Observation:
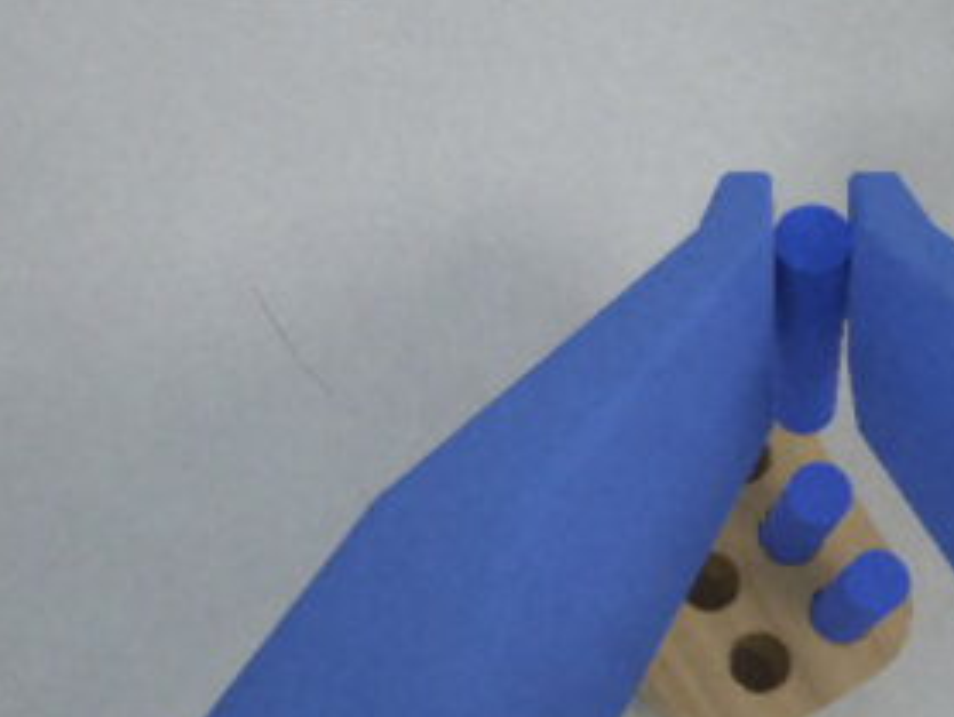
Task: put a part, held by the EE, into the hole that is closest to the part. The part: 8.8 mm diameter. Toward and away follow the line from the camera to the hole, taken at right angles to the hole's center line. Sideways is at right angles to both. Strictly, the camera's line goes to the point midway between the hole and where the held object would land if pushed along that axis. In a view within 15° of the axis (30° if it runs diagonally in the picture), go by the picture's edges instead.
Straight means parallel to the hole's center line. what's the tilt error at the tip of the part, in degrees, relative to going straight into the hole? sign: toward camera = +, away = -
+3.6°
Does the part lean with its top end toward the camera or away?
away
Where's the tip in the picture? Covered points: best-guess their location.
(803, 405)
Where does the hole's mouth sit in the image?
(741, 455)
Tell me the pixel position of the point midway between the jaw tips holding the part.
(809, 270)
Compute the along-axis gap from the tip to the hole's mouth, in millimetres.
26.9
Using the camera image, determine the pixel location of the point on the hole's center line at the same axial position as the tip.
(765, 402)
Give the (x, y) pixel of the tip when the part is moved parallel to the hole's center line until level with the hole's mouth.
(774, 458)
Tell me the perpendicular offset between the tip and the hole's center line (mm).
5.0
